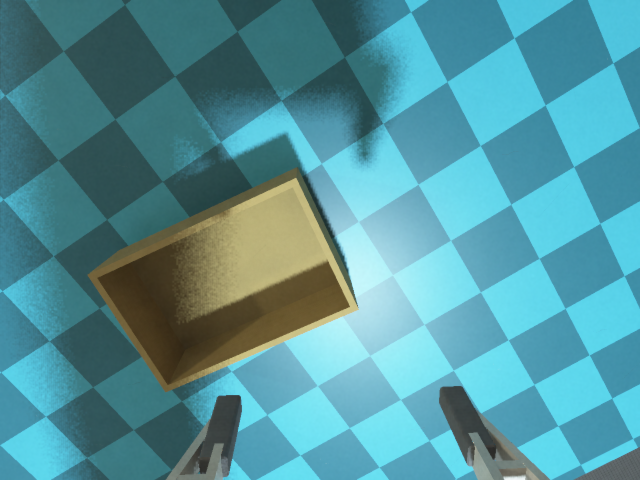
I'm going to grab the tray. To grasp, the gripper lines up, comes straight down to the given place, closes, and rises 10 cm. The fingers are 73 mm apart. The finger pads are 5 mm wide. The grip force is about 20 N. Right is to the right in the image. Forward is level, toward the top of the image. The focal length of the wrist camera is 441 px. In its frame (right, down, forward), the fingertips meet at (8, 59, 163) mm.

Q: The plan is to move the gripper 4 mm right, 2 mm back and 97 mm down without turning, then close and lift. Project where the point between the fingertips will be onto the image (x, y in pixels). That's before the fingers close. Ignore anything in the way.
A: (334, 295)

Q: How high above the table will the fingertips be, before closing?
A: 51 mm

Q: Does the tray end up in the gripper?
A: No.
